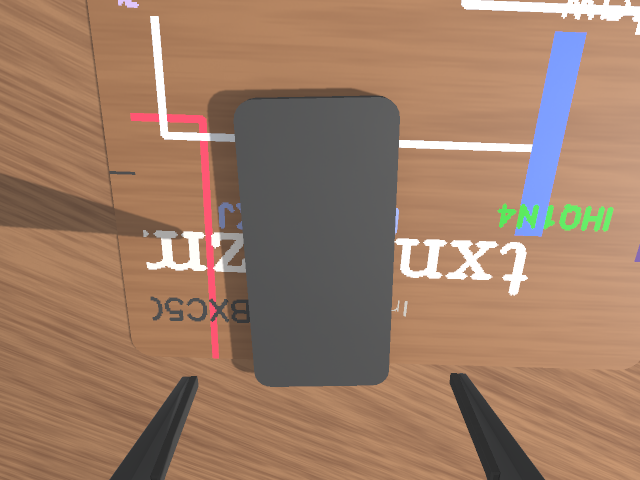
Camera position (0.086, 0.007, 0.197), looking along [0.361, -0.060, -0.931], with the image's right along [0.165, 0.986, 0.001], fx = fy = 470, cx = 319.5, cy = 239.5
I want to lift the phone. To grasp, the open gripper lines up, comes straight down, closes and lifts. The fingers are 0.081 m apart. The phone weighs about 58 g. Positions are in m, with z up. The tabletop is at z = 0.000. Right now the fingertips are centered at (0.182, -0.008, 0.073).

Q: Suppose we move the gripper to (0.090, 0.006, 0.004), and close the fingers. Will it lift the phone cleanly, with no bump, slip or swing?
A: No

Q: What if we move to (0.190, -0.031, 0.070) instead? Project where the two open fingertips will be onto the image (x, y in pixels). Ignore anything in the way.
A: (141, 401) and (381, 399)
